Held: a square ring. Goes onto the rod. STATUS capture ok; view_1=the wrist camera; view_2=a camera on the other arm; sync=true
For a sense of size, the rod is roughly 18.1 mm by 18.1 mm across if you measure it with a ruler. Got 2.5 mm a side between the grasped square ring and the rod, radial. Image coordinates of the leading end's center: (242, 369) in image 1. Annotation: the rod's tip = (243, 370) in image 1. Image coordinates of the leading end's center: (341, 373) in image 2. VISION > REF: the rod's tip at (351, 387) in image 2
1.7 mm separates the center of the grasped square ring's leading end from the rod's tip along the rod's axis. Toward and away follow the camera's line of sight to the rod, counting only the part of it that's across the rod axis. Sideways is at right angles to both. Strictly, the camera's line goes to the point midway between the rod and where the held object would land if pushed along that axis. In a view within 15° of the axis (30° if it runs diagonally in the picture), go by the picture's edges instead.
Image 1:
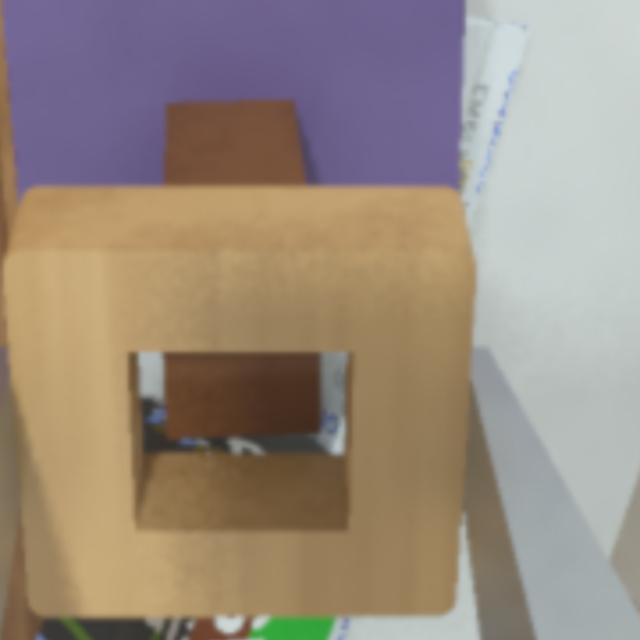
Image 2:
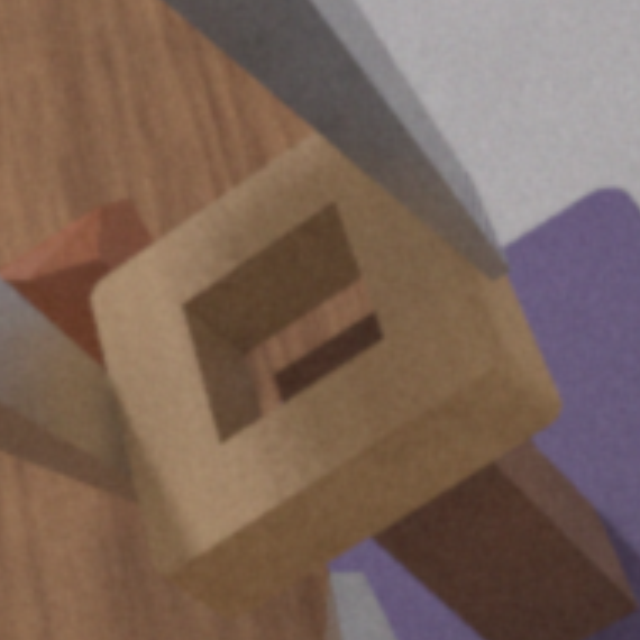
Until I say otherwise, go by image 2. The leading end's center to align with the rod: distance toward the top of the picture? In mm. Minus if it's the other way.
-0.3

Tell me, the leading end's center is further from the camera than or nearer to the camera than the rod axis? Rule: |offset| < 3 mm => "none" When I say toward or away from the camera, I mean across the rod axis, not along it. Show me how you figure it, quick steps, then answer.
Image 2: leading end at (341, 373), rod at (351, 387)
Image 1: leading end at (242, 369), rod at (243, 370)
Let g be the gap along the axis, d the offset away from image 2's camera, and s the offset downward in image 2
s ≈ -0.3 mm
In image 2 it looks 2.0 mm out along the axis: 0.71 g + 0.7 d = 2.0
In image 1 it looks -0.1 mm out along the axis: 0.56 g - 0.79 d + 0.26 s = -0.1
Solving: g = 1.6 mm, d = 1.2 mm
Answer: none

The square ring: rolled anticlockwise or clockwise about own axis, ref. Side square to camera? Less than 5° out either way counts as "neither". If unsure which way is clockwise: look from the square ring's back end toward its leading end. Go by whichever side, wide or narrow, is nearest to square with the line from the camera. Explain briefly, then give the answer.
Across its leading end, its midline runs from (186, 474) to (504, 267)
Square to the camera, that would run from (213, 524) to (468, 223)
So it's rolled about 23° clockwise
Answer: Clockwise

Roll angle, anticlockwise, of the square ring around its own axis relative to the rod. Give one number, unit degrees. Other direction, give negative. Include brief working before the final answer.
Across its leading end, its midline runs from (186, 474) to (504, 267)
Matched to the rod, that would run from (186, 476) to (503, 265)
So it's rolled about 1° clockwise
Answer: -1

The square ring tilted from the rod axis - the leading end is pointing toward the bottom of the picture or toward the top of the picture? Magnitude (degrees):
3° up

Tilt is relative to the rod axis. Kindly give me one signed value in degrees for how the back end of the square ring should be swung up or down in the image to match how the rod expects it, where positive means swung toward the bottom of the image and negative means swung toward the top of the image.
-3°
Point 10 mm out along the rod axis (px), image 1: (245, 422)
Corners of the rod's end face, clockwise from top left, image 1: (160, 304), (322, 298), (322, 433), (166, 439)
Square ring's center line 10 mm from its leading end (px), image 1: (241, 424)
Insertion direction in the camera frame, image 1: [-0.04, -0.39, 0.92]
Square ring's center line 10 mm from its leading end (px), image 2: (294, 334)
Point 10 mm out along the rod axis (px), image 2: (307, 345)
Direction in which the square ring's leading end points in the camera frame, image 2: [0.60, 0.52, 0.61]
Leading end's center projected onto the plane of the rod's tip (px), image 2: (348, 381)
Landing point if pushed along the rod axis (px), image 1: (242, 361)

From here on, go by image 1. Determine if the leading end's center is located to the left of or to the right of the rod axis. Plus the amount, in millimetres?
0.0 mm
